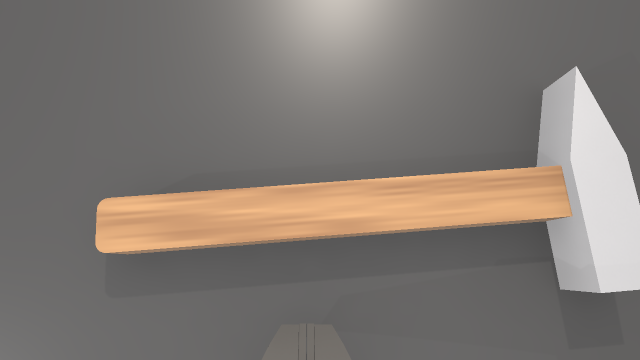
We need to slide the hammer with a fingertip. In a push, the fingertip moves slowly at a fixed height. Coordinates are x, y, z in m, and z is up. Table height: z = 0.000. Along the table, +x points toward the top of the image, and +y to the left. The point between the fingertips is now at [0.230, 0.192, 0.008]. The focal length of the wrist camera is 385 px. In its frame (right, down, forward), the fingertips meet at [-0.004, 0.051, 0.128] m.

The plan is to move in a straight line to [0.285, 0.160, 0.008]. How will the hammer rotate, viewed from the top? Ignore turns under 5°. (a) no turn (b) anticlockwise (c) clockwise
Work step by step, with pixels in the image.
The push goes from [306, 334] to [395, 173].
In the image, it goes mostly up.
The center of mass is at [556, 199].
The push's line passes left of the center of mass.
Pushing up, left of the center of mass, turns it clockwise.
Answer: c
